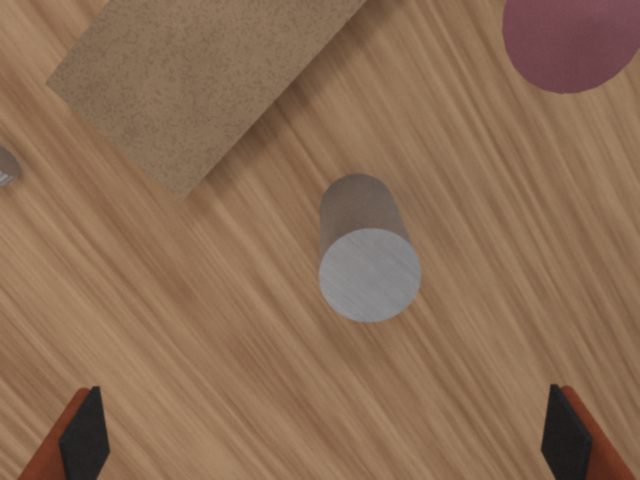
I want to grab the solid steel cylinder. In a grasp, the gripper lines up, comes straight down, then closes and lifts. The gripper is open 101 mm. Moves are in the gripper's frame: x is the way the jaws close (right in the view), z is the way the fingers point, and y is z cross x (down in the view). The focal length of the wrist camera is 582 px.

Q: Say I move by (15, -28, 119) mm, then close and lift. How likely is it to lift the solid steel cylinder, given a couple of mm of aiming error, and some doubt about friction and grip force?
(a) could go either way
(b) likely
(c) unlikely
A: c

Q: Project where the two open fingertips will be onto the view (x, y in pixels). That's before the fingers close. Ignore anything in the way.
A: (235, 177) and (483, 175)

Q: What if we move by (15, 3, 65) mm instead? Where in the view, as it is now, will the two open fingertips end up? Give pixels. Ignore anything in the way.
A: (219, 303) and (519, 302)
